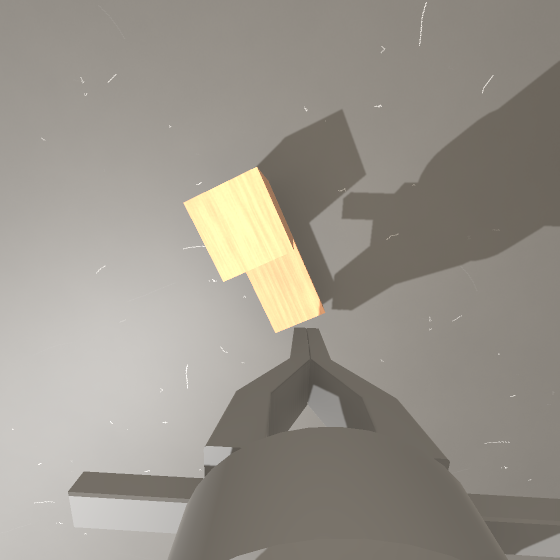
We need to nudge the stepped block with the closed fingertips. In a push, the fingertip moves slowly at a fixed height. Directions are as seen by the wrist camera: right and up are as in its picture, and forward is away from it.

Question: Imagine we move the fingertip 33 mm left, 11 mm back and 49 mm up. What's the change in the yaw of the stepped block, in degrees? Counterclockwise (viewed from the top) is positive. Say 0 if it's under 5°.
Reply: -26

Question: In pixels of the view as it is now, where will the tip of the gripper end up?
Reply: (233, 244)

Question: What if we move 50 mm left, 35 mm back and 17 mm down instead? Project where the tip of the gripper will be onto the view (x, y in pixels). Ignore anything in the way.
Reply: (177, 414)

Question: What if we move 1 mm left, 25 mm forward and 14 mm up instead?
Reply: (299, 312)

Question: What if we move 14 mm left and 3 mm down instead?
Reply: (276, 354)

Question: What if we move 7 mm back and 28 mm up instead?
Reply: (306, 290)
